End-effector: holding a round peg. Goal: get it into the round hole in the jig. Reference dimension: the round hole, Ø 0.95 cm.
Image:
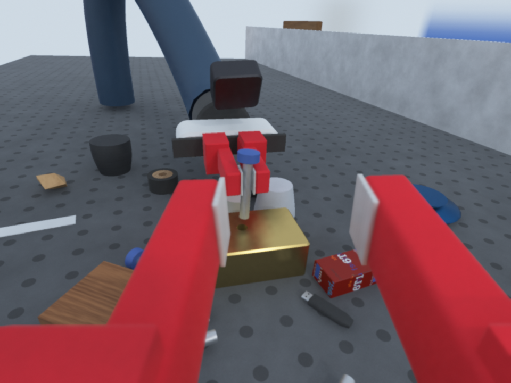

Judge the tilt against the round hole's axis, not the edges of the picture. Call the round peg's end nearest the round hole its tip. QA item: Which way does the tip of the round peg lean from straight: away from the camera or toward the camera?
The tip leans 6° toward the camera.
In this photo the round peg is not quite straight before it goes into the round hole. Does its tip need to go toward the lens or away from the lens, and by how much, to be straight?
Away from the lens, 6°
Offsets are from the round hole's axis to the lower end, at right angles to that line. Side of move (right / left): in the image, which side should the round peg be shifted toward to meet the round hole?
Left
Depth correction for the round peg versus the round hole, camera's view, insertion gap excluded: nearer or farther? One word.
nearer
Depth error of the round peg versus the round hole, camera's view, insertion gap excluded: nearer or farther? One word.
farther
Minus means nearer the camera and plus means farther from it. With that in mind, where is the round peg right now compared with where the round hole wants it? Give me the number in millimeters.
+4.6 mm
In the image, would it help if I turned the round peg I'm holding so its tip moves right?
Yes
